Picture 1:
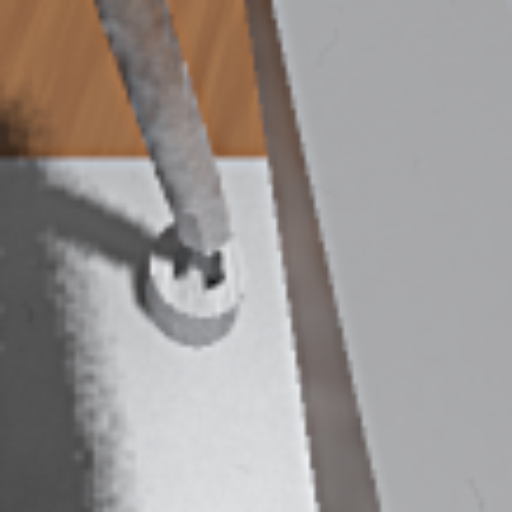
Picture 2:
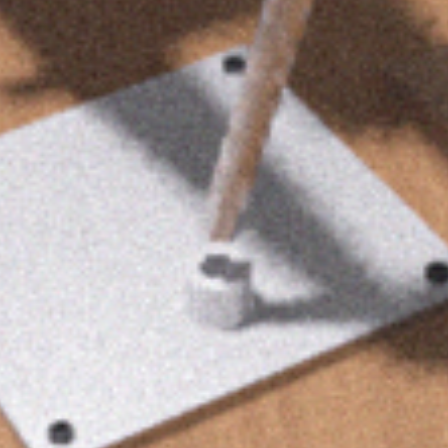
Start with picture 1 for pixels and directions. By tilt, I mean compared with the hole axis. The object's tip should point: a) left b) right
a

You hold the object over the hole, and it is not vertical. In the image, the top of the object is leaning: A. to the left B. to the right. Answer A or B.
A
